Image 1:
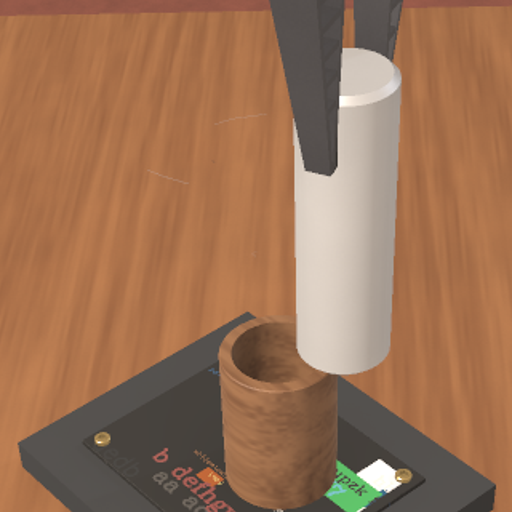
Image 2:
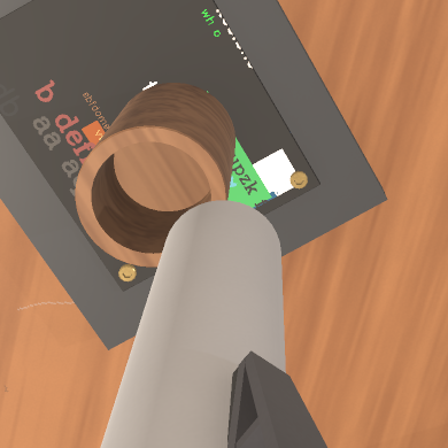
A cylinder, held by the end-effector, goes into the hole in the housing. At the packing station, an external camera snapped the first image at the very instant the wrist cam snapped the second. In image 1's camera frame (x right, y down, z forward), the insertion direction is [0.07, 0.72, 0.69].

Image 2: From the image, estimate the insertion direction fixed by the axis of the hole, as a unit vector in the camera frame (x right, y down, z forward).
[-0.08, -0.24, 0.97]

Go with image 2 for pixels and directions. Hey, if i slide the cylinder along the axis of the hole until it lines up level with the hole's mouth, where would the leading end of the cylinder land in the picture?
[225, 240]

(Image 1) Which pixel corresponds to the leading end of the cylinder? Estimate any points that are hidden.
[343, 348]

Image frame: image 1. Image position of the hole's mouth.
[278, 351]

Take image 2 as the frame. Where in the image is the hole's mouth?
[151, 198]

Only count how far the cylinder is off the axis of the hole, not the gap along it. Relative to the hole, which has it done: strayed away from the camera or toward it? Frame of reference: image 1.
toward

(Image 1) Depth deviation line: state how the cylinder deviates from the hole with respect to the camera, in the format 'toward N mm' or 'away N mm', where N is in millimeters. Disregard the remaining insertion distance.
toward 7.6 mm

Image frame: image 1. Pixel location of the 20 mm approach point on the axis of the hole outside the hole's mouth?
[276, 304]

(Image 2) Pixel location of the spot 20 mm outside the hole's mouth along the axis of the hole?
[139, 227]

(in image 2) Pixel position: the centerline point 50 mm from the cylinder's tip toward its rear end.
[209, 356]

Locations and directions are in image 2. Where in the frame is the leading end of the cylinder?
[223, 251]

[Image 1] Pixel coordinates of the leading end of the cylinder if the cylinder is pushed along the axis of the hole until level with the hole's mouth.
[343, 366]

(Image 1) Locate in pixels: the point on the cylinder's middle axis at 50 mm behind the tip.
[345, 220]
